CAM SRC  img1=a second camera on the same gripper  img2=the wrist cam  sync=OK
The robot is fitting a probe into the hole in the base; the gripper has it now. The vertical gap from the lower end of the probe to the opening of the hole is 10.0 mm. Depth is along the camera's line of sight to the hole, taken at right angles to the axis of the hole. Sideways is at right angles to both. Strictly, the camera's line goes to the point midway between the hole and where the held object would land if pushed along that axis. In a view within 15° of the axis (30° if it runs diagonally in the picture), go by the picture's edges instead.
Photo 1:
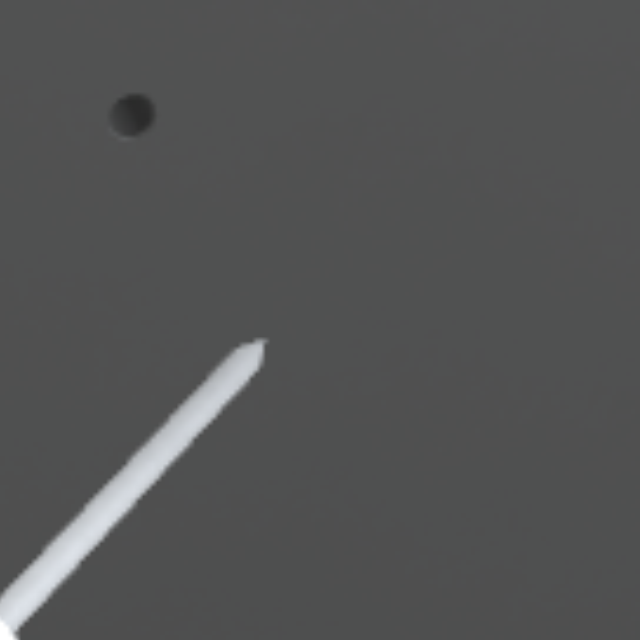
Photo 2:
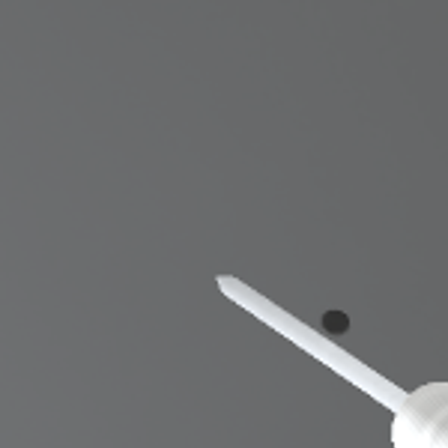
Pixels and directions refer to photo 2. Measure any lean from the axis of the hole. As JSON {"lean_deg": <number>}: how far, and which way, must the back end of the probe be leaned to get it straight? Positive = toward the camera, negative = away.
{"lean_deg": -19}
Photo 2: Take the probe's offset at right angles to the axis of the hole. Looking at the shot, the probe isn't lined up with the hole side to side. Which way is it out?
Left
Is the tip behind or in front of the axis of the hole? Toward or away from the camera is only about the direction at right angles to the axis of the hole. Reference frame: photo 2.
In front
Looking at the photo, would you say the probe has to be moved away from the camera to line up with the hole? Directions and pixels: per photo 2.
Yes
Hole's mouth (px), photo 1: (131, 117)
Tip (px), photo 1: (263, 341)
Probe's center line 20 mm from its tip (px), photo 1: (129, 484)
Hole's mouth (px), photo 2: (335, 322)
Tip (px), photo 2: (217, 277)
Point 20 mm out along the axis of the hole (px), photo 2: (309, 419)
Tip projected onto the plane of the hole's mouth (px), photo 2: (235, 233)
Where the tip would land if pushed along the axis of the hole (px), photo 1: (229, 271)
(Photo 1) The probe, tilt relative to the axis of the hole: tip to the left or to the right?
Right
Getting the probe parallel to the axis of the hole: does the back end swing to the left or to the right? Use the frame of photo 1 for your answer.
Right
